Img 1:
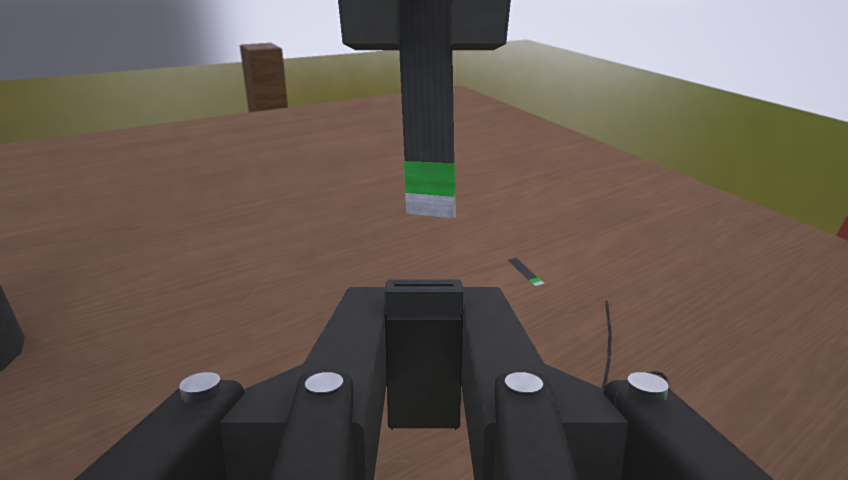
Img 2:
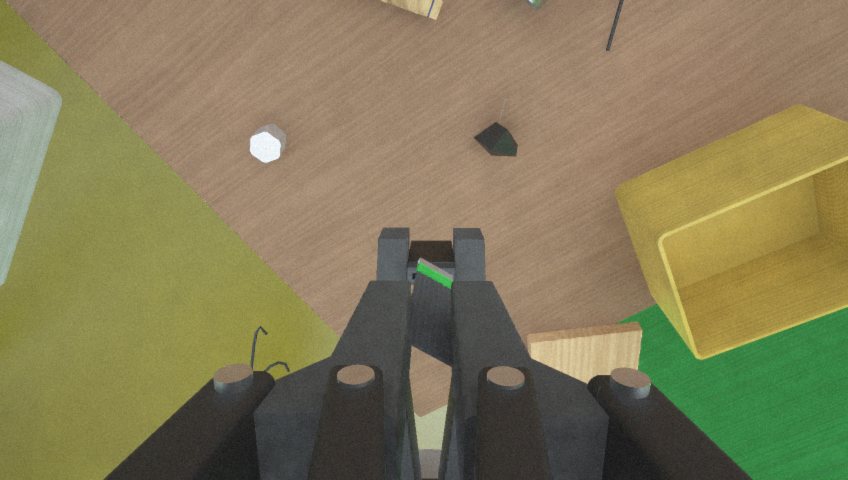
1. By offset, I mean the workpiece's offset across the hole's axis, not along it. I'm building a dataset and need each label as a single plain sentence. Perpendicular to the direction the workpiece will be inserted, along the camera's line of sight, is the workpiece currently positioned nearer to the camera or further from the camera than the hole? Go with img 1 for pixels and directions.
It is positioned further from the camera.

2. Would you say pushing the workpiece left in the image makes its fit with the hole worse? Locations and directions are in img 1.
No

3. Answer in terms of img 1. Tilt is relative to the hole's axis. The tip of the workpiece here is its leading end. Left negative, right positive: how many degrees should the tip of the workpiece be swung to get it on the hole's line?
-2°
